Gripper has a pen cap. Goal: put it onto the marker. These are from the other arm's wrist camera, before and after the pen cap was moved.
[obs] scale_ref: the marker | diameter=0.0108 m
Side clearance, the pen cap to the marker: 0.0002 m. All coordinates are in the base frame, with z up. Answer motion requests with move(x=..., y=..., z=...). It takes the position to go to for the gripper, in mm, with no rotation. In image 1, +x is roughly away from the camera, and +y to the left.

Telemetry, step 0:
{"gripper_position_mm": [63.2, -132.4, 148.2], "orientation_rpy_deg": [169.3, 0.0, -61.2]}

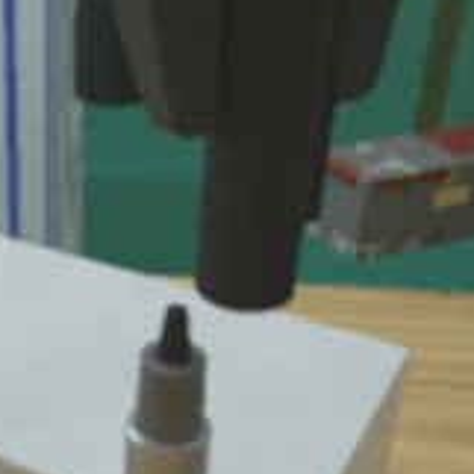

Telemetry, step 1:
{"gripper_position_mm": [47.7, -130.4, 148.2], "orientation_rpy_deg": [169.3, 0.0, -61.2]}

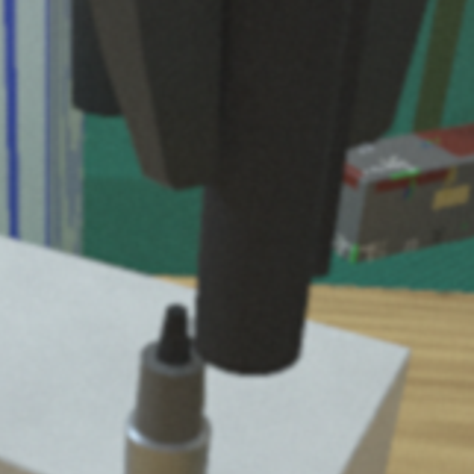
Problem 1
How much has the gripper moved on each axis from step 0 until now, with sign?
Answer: [-15.5, 2.0, 0.0]

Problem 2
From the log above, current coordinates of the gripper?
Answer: [47.7, -130.4, 148.2]

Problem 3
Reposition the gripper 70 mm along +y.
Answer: move(x=47.7, y=-60.4, z=148.2)
